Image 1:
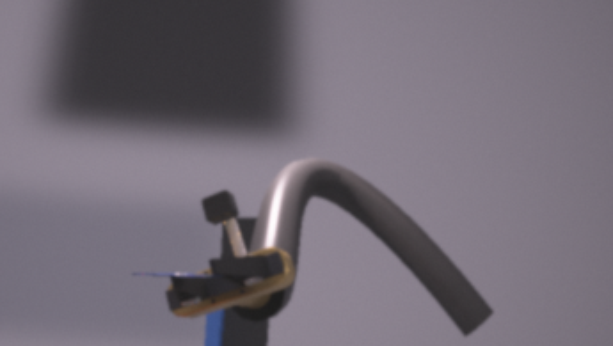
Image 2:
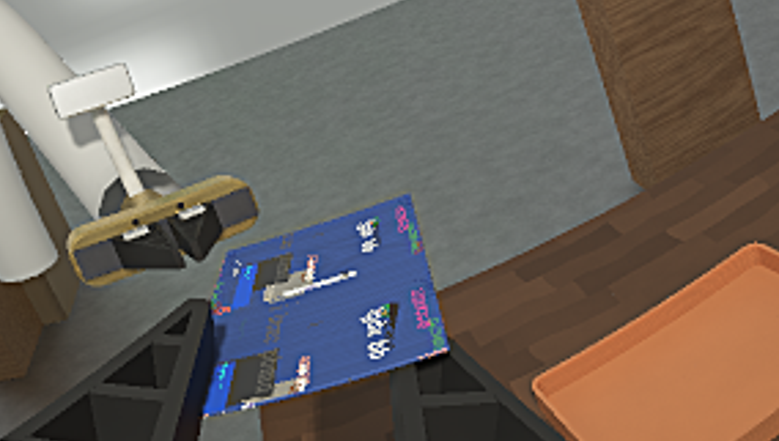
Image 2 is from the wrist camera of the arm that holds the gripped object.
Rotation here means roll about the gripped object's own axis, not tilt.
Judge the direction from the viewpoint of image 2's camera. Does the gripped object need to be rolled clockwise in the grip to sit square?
Yes
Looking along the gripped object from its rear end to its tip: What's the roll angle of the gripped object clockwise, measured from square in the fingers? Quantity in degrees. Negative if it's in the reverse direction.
-20
